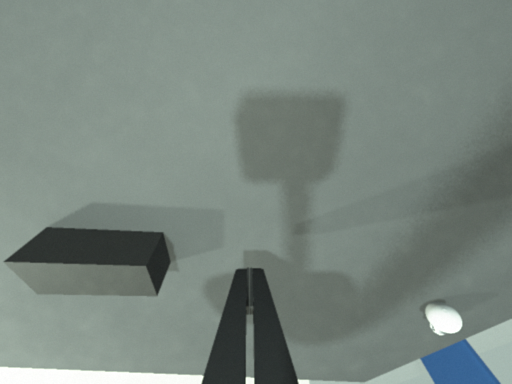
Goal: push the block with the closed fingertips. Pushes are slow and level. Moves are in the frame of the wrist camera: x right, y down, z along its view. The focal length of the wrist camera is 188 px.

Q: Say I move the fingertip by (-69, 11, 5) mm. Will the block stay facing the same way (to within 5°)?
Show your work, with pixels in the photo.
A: The push goes from (249, 271) to (133, 286).
In the photo, it goes mostly left.
The center of mass is at (102, 262). Projected to the push's height, it's at (94, 273).
The push's line passes below the center of mass.
Pushing left, below the center of mass, turns it clockwise.
Answer: No

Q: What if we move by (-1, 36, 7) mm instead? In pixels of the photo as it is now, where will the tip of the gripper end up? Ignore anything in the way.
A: (247, 325)
